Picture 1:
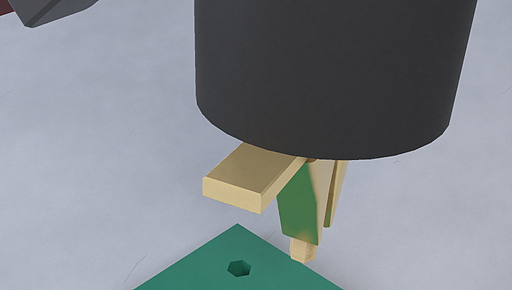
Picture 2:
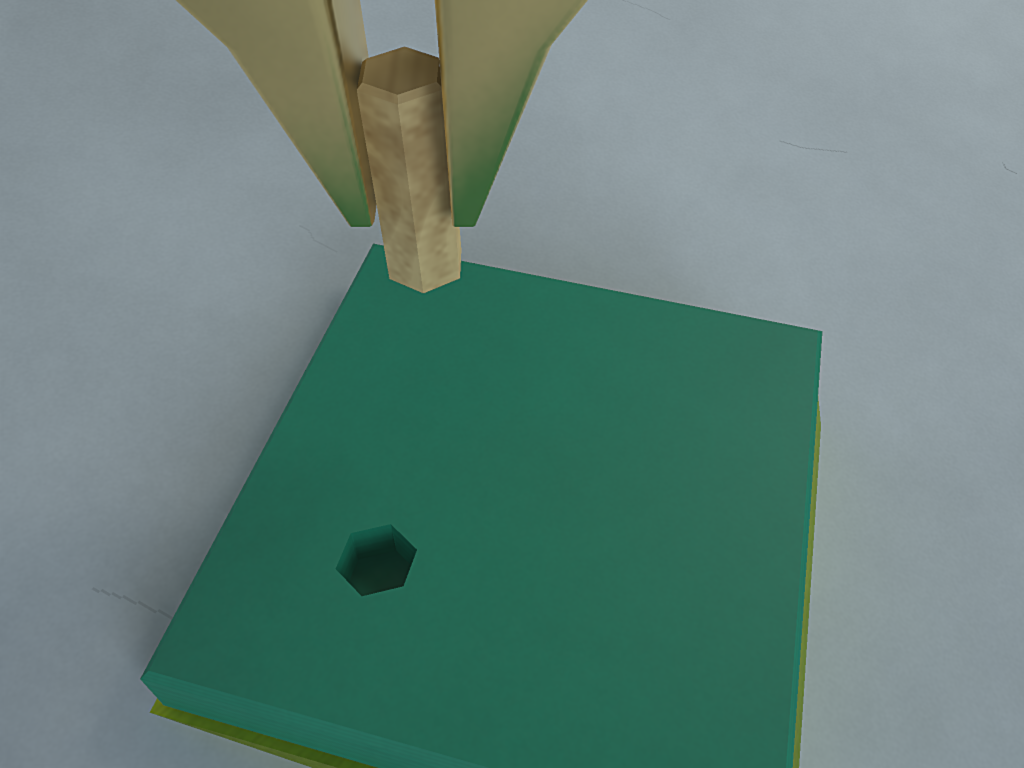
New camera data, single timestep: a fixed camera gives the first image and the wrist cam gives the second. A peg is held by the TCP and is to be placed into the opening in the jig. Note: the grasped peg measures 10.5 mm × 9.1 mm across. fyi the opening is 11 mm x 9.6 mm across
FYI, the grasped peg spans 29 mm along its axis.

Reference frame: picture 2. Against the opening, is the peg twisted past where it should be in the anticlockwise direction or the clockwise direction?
anticlockwise

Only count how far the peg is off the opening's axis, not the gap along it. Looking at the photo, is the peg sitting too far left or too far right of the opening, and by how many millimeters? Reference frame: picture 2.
Too far right, 12 mm

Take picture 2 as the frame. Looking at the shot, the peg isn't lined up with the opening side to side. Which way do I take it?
Left

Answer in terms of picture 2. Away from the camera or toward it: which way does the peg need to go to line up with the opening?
toward

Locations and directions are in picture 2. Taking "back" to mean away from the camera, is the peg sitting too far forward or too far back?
too far back
